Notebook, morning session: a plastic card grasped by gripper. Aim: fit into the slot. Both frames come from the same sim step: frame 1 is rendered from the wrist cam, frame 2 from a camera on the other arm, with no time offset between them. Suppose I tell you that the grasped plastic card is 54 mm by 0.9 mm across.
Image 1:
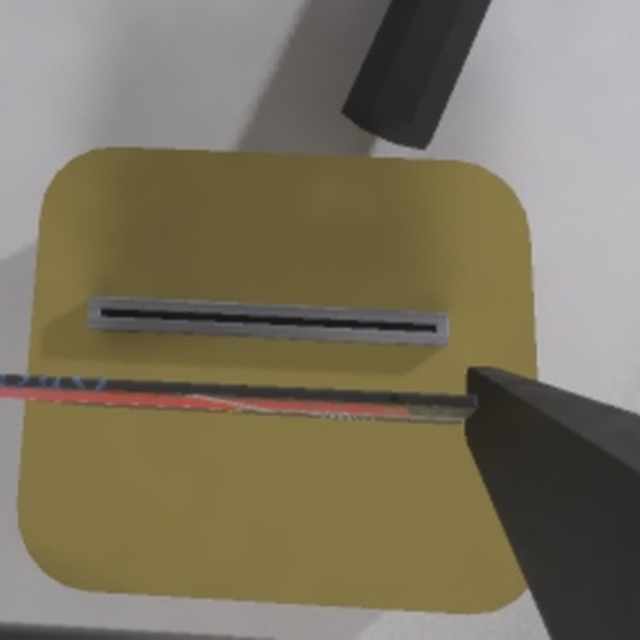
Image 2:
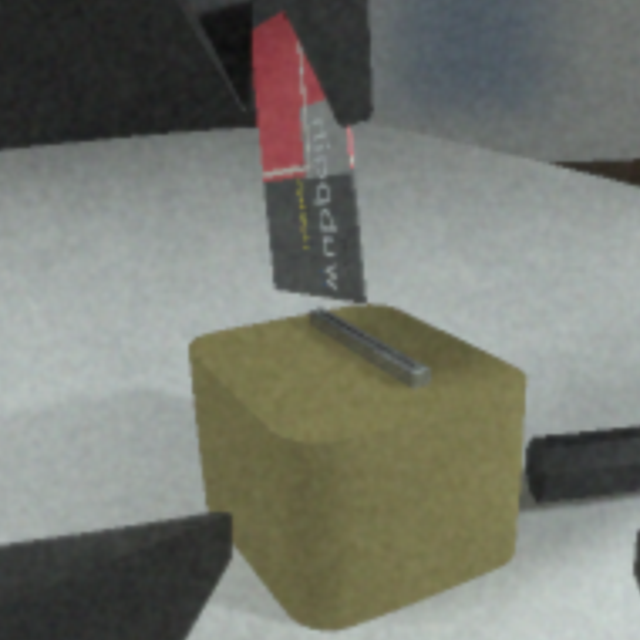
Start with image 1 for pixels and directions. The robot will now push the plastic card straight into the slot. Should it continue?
No. Swing the plastic card's top 11° right, pivoting on its lower end. Shift the plastic card 0.9 mm right and 14.1 mm up in the image. Then push it straight in.
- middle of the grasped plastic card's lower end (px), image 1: (268, 412)
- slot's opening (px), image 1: (267, 320)
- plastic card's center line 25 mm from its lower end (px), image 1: (242, 407)
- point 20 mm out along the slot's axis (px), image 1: (274, 310)
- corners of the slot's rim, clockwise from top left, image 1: (106, 308), (430, 323), (430, 332), (106, 316)
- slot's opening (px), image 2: (363, 336)
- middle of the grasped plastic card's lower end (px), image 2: (315, 296)
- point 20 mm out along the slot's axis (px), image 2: (362, 266)
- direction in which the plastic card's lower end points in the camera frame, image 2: [0.09, 0.99, 0.14]
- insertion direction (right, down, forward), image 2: [0.00, 0.95, 0.31]
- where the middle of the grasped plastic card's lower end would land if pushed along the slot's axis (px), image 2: (317, 345)
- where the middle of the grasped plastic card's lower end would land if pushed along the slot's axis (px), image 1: (263, 411)
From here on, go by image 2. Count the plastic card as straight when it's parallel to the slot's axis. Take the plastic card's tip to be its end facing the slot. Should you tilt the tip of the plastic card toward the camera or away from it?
away
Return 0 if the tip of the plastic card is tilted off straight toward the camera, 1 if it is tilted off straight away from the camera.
0
